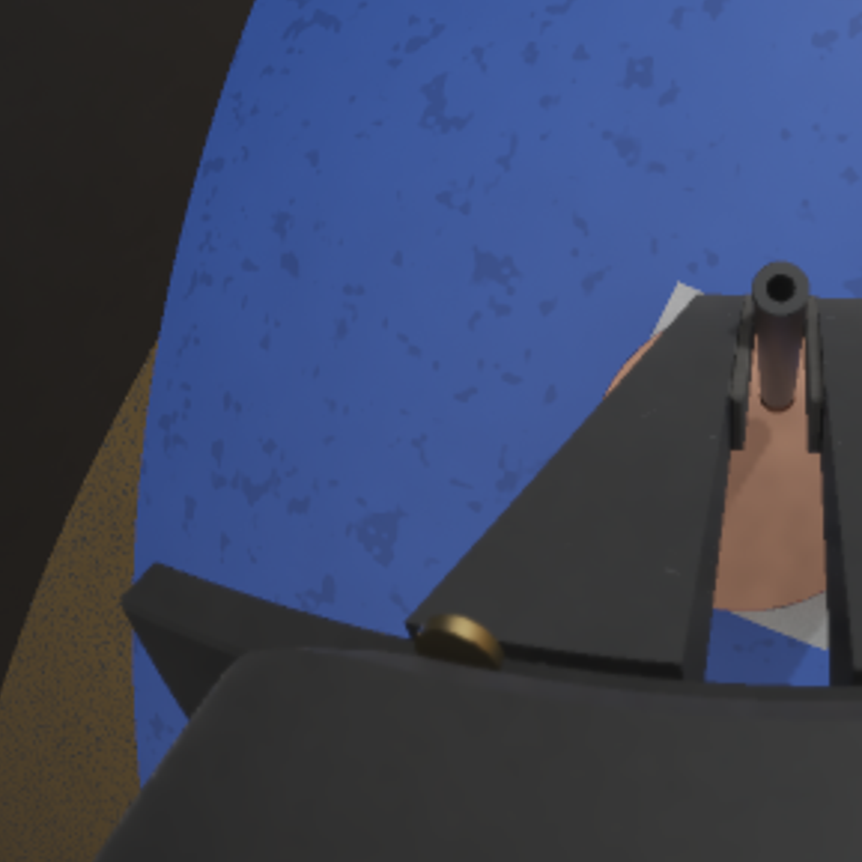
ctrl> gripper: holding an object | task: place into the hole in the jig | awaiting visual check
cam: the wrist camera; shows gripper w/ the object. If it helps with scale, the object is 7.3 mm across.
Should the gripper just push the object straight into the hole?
Yes. It's lined up and straight, so push it straight in.
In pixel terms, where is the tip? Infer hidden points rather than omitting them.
(777, 390)
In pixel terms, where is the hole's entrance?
(777, 395)
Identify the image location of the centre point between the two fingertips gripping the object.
(780, 316)
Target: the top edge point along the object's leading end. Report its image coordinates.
(777, 373)
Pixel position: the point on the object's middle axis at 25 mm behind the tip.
(778, 365)
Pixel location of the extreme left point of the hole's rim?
(759, 396)
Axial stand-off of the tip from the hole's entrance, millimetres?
Unclear from nearly end-on: probably 2 to 20 mm. A side view would help.
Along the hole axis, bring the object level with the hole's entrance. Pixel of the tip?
(777, 396)
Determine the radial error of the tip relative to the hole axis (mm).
0.2
